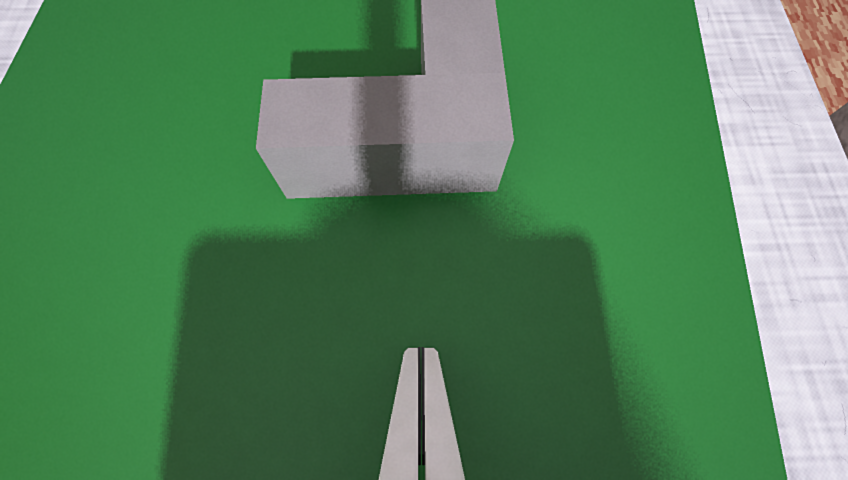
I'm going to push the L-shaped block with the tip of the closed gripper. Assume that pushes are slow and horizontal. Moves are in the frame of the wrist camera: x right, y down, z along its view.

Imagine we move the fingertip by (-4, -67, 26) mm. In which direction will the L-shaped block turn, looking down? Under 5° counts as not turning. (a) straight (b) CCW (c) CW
a

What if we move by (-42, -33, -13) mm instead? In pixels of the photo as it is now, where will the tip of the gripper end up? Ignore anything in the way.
(267, 244)

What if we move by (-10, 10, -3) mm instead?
(386, 388)
